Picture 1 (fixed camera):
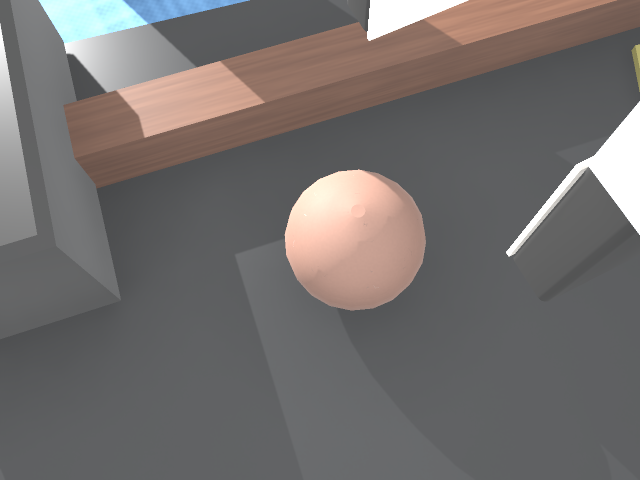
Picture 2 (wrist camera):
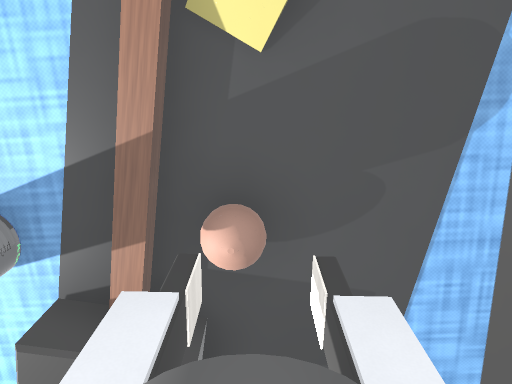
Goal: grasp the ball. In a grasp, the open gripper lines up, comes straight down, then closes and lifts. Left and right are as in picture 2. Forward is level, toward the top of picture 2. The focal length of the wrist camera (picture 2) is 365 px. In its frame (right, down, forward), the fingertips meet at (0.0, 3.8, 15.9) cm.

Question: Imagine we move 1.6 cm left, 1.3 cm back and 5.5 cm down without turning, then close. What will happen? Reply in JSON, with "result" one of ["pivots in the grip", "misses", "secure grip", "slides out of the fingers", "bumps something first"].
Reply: {"result": "misses"}

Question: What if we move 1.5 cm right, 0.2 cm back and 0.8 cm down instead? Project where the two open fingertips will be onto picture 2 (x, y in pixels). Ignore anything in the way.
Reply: (235, 273) and (340, 275)

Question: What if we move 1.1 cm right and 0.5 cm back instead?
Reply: (227, 288) and (336, 290)

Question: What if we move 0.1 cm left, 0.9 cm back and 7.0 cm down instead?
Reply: (217, 234) and (293, 235)

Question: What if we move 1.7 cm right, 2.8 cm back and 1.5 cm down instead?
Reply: (243, 312) and (340, 314)
